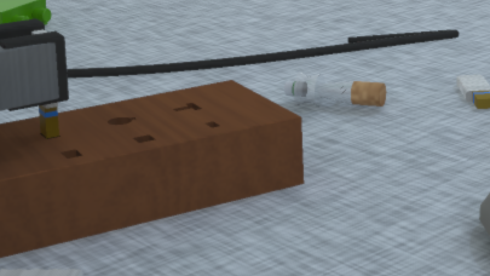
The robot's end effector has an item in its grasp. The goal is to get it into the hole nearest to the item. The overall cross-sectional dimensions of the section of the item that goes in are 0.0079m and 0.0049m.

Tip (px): (49,134)
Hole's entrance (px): (50,134)
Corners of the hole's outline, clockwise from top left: (39,133), (53,130), (60,136), (46,139)
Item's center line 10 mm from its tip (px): (48,109)
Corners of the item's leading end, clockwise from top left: (40,132), (53,130), (59,136), (46,138)
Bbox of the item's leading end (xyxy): [40, 130, 59, 138]
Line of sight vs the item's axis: 71.8 degrees
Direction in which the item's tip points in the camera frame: [0.03, 0.98, 0.17]
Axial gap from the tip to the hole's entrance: 0 mm
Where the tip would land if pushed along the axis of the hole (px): (50,134)

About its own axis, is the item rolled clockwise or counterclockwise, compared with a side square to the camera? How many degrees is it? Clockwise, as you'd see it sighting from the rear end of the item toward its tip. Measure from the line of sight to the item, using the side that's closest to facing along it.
Counterclockwise, 16.1 degrees

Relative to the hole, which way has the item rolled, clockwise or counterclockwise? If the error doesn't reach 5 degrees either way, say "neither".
neither
